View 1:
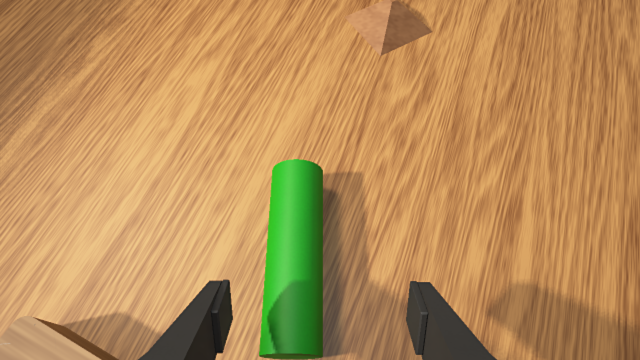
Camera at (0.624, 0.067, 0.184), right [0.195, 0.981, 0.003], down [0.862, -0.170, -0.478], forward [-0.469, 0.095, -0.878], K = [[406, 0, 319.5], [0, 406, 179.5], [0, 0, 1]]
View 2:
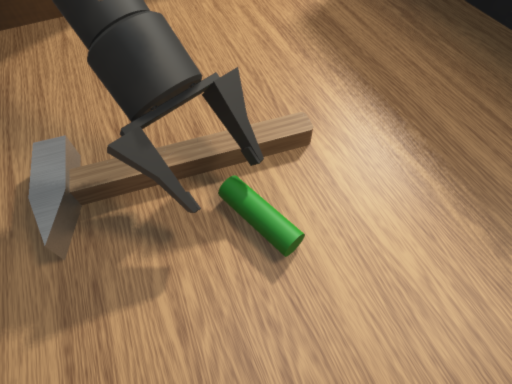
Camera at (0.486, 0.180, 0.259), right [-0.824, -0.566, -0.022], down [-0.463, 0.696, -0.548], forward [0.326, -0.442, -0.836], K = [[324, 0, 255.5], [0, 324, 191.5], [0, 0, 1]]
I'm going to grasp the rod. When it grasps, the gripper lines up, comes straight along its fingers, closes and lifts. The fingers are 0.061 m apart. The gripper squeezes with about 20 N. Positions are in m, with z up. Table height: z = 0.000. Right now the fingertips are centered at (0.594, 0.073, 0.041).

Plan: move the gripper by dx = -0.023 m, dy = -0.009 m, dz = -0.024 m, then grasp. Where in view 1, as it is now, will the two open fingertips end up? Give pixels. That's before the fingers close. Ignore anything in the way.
(215, 261) and (359, 262)

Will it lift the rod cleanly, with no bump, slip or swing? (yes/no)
yes

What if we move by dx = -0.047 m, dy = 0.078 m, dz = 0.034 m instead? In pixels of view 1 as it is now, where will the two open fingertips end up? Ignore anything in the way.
(425, 98) and (601, 100)

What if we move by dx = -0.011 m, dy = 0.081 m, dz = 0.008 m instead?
(449, 218) and (618, 220)

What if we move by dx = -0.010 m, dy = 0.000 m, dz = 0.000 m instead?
(229, 272) and (399, 273)

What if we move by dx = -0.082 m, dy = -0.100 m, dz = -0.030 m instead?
(20, 183) and (146, 184)

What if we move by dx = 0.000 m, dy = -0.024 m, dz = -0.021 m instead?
(180, 323) and (337, 324)
